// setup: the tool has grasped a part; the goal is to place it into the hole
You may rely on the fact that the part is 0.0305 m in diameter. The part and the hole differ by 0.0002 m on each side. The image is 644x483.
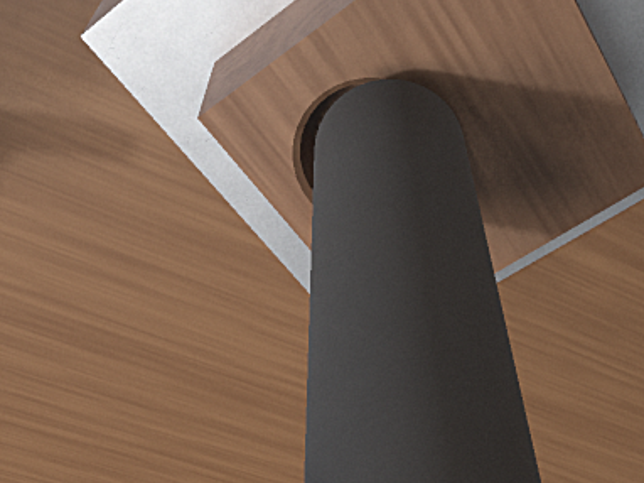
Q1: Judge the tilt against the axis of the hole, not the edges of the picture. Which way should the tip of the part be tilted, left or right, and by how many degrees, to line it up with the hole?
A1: Right, 2 degrees

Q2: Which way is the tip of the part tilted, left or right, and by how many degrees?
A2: Left, 2 degrees

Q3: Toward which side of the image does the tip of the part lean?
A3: Left

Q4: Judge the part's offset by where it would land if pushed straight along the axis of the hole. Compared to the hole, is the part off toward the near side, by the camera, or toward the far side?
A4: Toward the near side, 4.4 mm.

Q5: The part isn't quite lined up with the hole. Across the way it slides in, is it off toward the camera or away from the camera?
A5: toward

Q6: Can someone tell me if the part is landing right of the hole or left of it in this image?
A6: It's landing right of it.
